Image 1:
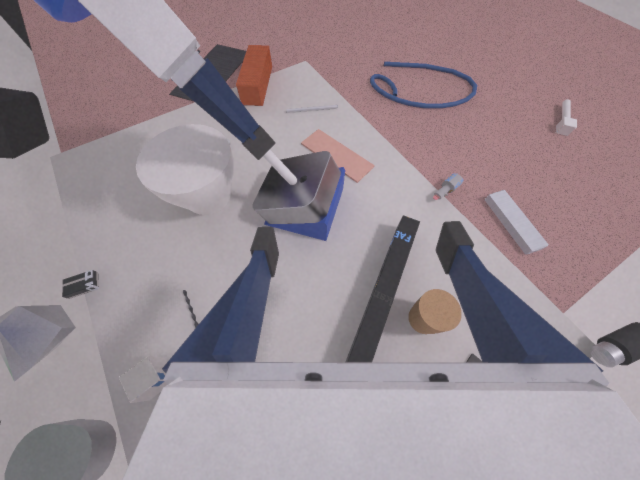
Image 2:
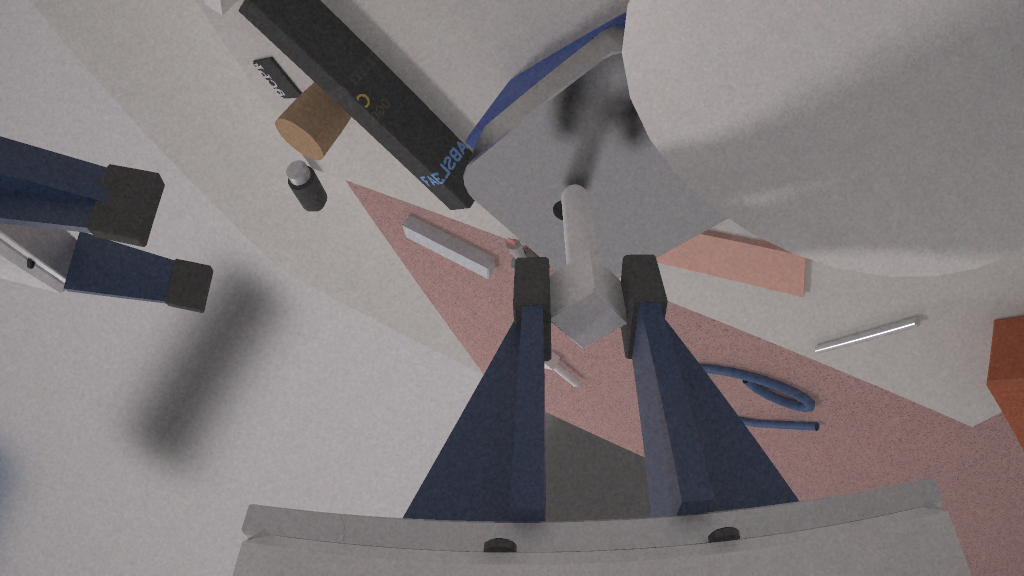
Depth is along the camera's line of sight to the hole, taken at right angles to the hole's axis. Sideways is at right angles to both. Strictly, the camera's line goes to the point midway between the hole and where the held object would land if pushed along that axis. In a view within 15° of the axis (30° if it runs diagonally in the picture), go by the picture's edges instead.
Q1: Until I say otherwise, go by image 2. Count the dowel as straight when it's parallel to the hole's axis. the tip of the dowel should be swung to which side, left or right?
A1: right

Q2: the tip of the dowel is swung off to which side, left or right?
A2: left

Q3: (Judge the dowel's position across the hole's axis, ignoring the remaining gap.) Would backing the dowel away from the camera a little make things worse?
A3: No

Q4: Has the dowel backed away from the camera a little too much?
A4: No

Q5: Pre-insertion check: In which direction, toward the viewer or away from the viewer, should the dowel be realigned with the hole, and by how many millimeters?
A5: Away from the viewer, 8.1 mm

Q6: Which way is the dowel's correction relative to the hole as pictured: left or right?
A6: Left

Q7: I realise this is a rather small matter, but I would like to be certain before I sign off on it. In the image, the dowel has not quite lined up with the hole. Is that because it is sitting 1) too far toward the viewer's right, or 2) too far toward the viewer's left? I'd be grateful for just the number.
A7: 1

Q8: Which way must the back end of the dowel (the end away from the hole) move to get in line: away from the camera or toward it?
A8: Away from the camera

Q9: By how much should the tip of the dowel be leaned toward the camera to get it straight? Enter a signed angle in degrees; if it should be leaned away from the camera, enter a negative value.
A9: 5°

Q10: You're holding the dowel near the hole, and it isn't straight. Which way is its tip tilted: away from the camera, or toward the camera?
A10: away
